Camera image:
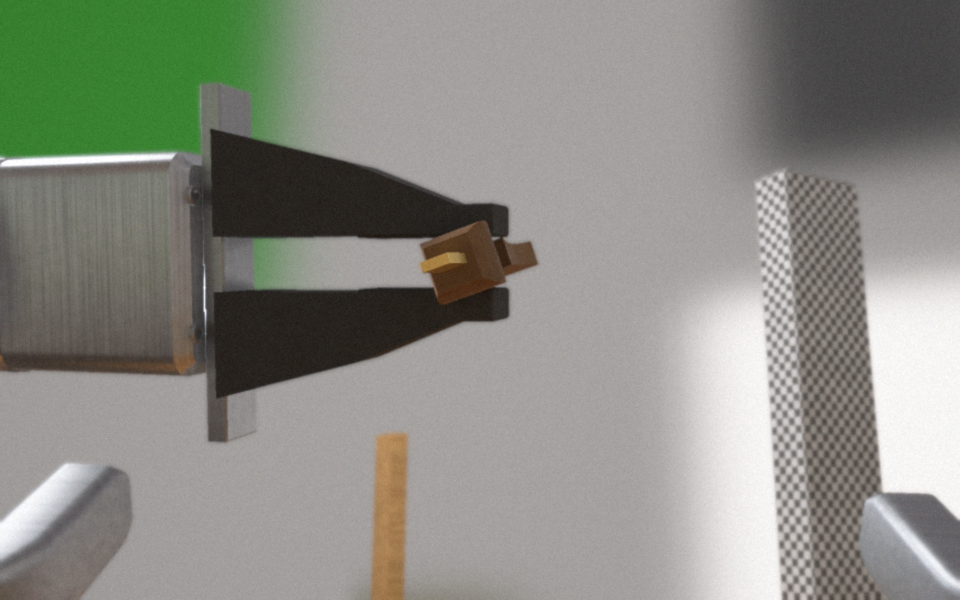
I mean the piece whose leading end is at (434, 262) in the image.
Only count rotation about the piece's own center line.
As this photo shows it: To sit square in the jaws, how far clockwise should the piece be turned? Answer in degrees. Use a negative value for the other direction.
18.9

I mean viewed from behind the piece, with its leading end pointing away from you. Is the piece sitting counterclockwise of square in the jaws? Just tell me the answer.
No

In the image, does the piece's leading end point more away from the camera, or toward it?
Toward

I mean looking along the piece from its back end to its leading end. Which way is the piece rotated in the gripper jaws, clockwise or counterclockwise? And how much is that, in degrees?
Clockwise, 18.9°

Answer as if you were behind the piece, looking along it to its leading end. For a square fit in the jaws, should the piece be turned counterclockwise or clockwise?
Counterclockwise
